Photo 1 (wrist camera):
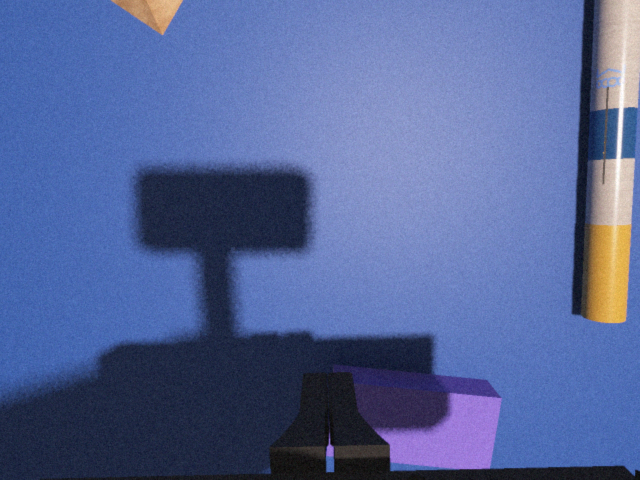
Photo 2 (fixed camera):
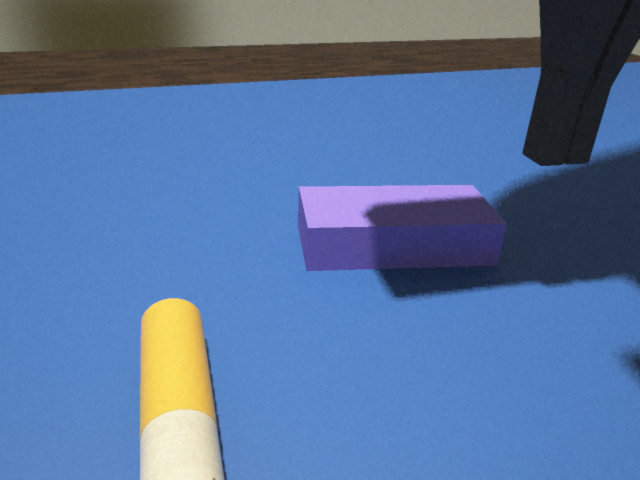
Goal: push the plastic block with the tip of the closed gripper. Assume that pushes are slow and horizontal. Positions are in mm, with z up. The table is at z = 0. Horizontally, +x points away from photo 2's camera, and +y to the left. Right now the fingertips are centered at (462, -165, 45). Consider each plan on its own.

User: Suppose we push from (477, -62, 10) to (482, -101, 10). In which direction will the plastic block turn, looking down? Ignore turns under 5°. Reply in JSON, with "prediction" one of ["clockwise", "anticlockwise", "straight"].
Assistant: {"prediction": "straight"}

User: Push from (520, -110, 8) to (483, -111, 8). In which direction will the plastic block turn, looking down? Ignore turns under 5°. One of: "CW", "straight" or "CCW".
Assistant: CCW

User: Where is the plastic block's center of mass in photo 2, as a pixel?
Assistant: (395, 224)

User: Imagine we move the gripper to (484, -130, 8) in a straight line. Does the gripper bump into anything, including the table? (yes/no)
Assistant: yes

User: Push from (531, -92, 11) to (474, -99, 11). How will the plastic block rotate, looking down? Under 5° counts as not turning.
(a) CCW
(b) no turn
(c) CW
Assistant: a

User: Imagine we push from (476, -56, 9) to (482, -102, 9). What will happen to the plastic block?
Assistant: It slides along with almost no turn.
